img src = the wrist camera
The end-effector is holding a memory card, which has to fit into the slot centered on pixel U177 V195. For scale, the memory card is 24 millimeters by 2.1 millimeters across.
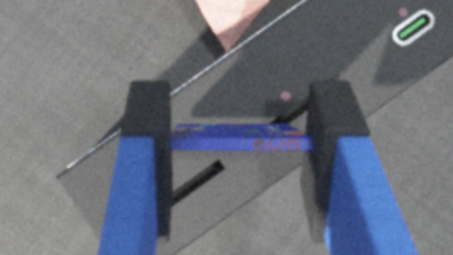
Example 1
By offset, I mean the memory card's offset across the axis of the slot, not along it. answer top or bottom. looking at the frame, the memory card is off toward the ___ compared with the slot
top
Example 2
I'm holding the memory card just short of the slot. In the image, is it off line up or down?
up
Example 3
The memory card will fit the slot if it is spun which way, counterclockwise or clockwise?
counterclockwise
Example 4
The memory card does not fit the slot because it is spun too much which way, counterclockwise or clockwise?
clockwise
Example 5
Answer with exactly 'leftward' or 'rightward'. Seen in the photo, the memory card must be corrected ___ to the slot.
leftward
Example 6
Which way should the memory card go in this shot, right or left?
It should go left.
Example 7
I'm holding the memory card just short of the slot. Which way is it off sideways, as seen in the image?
Right.
